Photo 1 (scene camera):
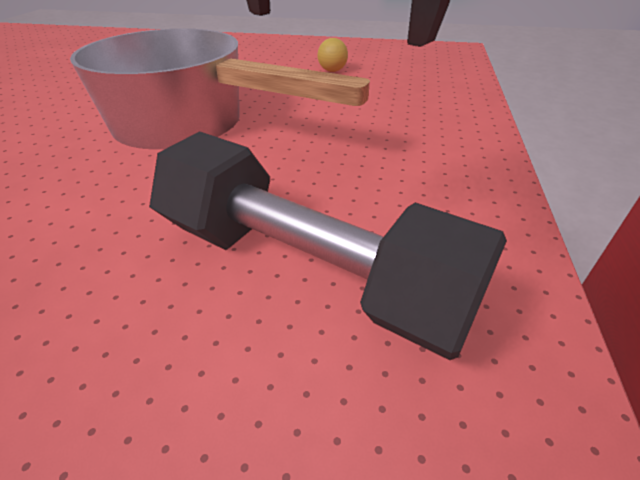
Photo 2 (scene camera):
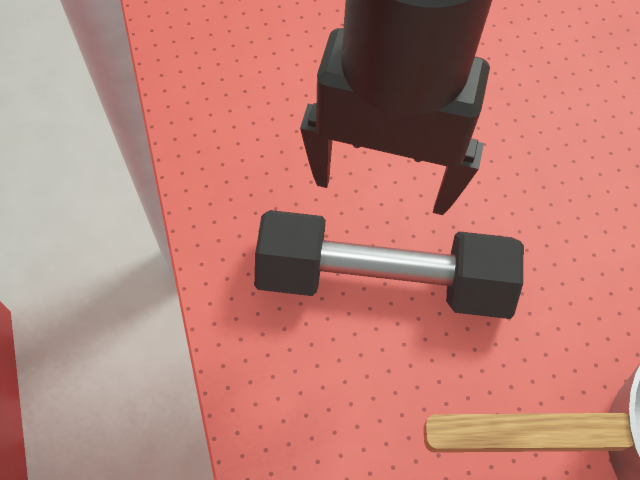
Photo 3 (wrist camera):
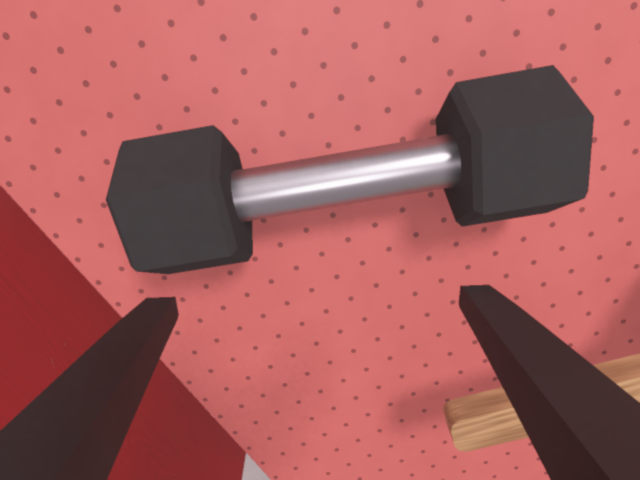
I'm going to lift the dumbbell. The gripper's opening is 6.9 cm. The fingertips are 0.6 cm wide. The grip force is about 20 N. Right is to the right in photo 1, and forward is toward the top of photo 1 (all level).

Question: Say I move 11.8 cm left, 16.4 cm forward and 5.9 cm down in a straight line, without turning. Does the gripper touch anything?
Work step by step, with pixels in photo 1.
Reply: Path of the gripper's tip: (329, 27) to (177, 62)
Height above the table: 13.3 cm to 7.4 cm
Nothing is in the way.
Answer: No
